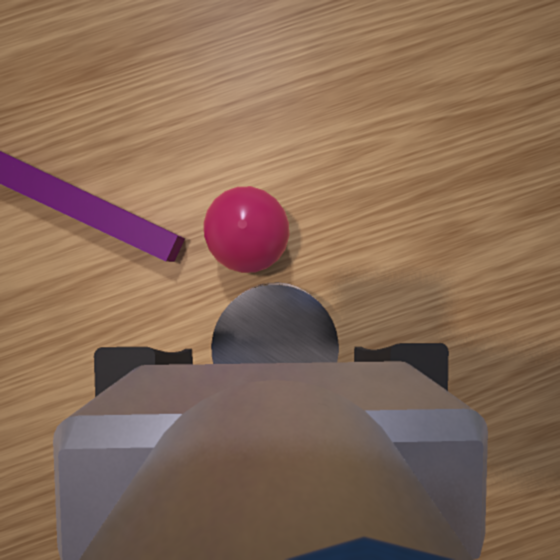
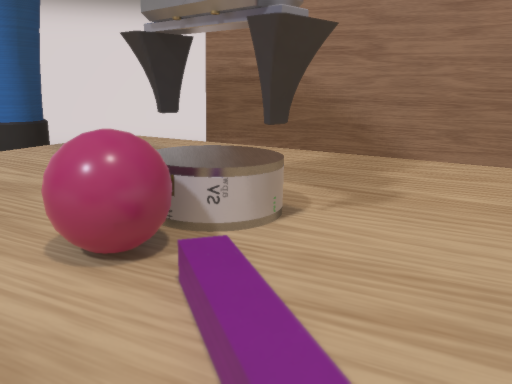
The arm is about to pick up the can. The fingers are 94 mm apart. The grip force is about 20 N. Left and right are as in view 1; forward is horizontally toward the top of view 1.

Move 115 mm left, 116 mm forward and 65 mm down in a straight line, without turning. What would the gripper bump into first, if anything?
The can
